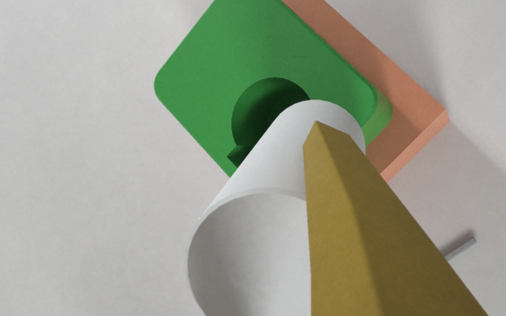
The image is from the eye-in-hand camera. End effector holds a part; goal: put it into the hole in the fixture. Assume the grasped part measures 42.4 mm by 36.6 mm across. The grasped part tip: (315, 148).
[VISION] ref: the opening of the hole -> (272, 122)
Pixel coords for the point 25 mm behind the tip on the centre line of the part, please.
(308, 169)
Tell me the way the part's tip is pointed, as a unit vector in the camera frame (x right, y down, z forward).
[0.17, -0.30, 0.94]
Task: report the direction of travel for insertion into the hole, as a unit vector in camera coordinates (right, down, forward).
[0.36, -0.01, 0.93]
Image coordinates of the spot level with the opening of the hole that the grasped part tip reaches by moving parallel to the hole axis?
(324, 149)
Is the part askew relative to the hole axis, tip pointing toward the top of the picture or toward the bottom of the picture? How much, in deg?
up, 15°
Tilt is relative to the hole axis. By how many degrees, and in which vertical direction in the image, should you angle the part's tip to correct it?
15° down
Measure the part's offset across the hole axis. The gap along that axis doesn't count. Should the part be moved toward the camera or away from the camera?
away from the camera
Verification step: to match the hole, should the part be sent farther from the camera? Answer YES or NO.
YES
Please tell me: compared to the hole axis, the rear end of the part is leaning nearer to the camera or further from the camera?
nearer
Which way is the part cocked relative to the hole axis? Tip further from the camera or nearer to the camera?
further
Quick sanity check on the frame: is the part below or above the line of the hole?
Below
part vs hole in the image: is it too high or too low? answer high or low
low
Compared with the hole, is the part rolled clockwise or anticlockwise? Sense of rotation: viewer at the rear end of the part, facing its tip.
anticlockwise
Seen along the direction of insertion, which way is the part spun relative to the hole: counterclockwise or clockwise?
It's spun counterclockwise.
